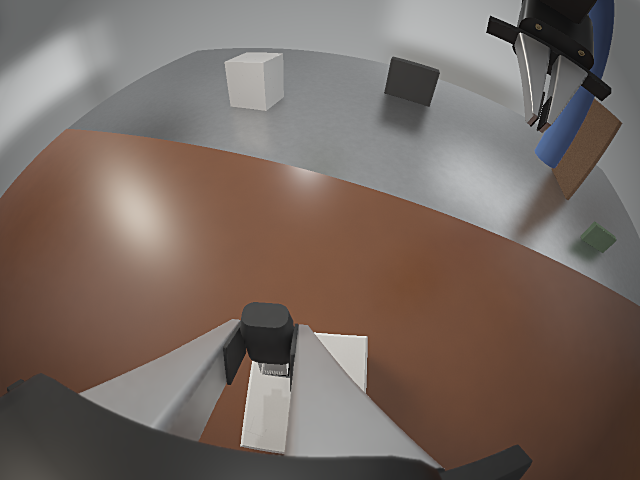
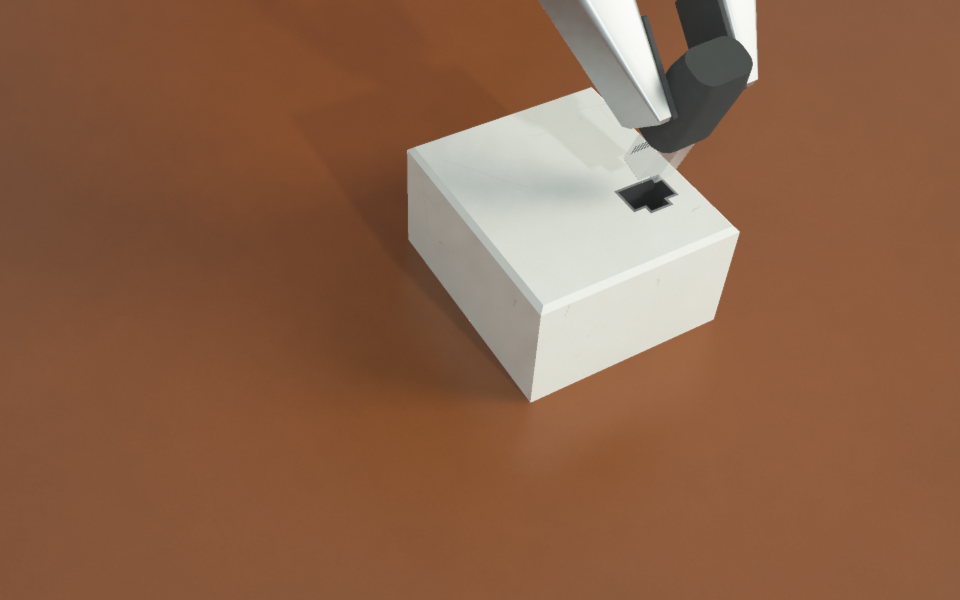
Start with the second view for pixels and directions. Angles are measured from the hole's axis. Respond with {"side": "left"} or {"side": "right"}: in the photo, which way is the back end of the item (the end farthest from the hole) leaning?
{"side": "right"}
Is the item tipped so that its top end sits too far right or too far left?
right
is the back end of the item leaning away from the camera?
no
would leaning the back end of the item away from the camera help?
yes
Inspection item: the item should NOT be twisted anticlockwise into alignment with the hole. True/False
True
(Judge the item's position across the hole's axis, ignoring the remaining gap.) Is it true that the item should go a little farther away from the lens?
No
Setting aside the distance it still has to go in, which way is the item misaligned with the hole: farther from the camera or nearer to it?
Farther
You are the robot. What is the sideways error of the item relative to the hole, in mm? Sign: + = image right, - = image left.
-0.8 mm
